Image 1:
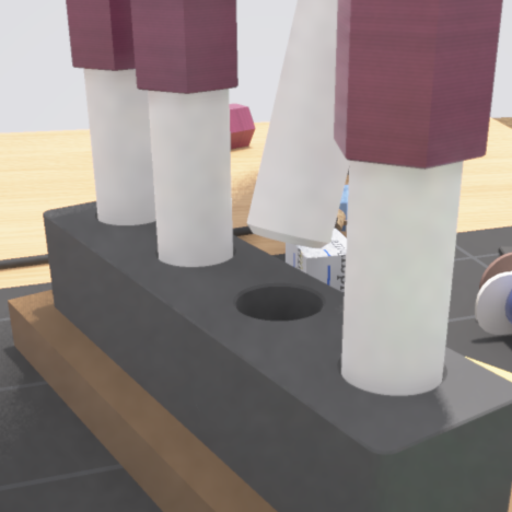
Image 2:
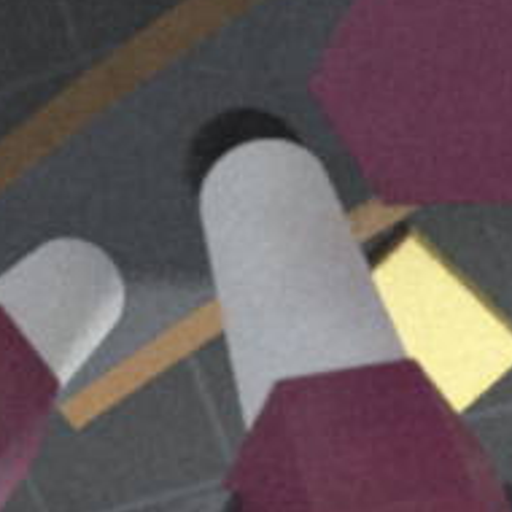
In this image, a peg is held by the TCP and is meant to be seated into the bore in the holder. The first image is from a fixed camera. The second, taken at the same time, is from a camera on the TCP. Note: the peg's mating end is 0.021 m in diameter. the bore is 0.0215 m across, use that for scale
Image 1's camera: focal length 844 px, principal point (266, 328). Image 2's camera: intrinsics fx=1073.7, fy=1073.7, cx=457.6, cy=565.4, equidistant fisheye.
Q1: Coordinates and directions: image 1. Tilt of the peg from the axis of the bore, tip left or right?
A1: Left
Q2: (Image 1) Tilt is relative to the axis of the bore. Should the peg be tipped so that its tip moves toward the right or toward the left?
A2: Its tip should move toward the right.
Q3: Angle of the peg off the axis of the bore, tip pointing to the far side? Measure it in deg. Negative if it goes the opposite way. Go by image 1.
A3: -17
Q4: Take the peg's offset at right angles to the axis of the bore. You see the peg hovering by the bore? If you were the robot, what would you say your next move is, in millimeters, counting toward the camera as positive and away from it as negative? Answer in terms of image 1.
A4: +5.4 mm
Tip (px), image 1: (286, 240)
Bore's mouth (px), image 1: (279, 301)
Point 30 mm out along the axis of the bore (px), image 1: (279, 182)
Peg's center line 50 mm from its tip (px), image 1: (335, 32)
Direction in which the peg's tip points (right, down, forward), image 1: [-0.23, 0.96, 0.16]
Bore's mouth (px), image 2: (245, 168)
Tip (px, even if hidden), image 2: (263, 194)
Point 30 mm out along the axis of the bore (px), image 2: (210, 204)
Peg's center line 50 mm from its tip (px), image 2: (318, 362)
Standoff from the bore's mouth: 13.7 mm
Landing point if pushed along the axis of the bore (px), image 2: (276, 179)
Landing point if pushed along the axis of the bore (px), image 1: (286, 292)
